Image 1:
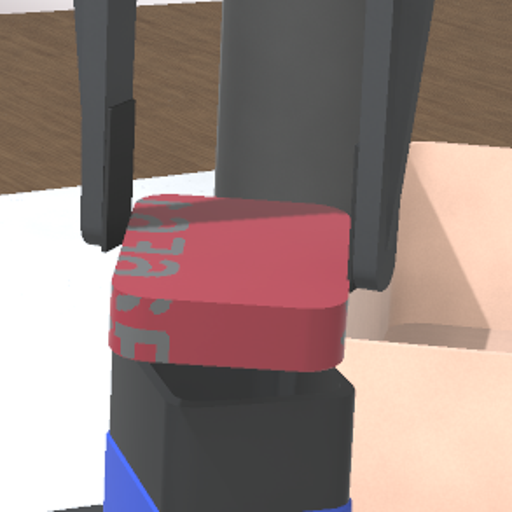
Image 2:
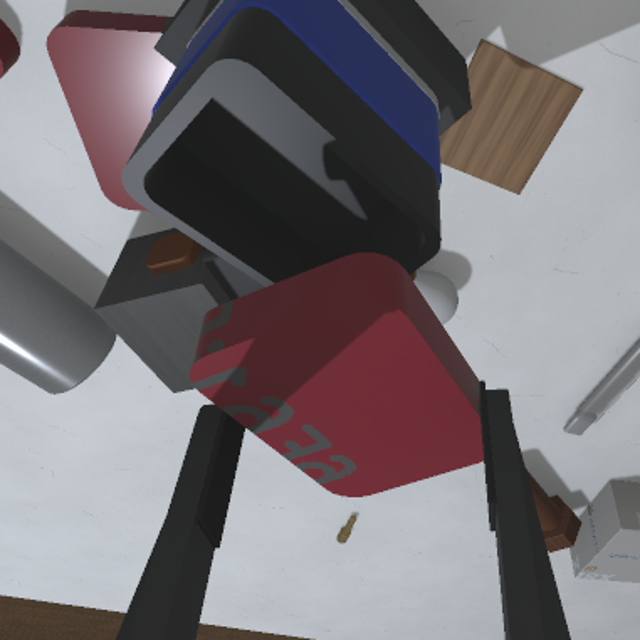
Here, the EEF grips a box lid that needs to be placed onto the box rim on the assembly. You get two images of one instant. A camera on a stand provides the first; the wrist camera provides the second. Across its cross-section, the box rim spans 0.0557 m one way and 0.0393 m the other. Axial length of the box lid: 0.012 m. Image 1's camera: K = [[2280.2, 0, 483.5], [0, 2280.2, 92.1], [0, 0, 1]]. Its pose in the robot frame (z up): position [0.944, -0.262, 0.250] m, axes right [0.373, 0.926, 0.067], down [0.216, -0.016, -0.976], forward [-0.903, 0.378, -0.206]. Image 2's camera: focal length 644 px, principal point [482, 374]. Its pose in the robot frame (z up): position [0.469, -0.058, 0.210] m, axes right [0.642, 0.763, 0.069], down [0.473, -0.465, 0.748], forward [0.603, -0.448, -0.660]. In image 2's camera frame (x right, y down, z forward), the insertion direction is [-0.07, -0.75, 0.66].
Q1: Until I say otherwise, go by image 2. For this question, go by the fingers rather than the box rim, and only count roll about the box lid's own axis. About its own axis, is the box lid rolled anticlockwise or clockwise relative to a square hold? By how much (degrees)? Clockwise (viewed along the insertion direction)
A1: Anticlockwise, 21 degrees

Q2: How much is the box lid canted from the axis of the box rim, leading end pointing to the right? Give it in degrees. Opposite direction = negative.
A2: -3

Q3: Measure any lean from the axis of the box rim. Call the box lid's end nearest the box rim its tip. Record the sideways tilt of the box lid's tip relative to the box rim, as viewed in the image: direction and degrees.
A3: Left, 3°

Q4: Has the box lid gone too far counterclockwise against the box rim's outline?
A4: No

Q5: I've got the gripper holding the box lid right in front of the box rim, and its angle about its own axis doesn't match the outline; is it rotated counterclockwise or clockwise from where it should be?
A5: It's rotated 19° clockwise from where it should be.

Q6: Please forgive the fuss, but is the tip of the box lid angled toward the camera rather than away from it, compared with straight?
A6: Yes

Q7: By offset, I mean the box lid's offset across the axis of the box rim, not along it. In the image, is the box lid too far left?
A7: No

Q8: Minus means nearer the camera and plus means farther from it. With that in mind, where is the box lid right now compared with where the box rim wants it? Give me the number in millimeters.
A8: +22.6 mm

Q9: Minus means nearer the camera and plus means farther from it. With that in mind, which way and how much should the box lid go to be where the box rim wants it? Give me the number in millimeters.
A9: -22.6 mm
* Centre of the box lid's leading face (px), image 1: [233, 308]
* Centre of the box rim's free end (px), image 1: [230, 357]
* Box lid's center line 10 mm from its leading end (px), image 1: [236, 259]
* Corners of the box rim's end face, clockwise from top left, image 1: [107, 321], [282, 311], [363, 396], [171, 409]
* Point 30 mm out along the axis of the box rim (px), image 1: [237, 218]
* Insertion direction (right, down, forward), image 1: [-0.07, 0.98, 0.21]
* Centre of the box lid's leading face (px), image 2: [361, 371]
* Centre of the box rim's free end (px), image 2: [291, 215]
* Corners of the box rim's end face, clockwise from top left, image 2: [228, 43], [452, 242], [334, 331], [109, 184]
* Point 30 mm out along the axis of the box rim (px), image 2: [269, 315]
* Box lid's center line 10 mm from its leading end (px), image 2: [361, 408]
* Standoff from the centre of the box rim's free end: 20.0 mm
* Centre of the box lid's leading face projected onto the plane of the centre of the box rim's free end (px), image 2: [366, 308]
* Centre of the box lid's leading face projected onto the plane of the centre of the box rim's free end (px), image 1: [228, 406]

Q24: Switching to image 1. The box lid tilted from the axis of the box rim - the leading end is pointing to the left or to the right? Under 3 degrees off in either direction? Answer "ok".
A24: ok

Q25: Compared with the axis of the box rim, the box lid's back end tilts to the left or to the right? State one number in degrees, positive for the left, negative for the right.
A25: -1
